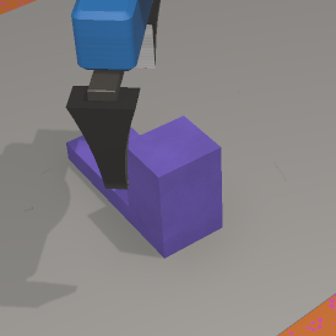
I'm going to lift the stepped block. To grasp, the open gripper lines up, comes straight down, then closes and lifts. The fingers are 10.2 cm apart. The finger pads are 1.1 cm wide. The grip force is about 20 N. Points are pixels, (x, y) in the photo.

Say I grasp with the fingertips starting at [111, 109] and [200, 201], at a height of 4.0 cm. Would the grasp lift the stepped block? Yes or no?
Yes
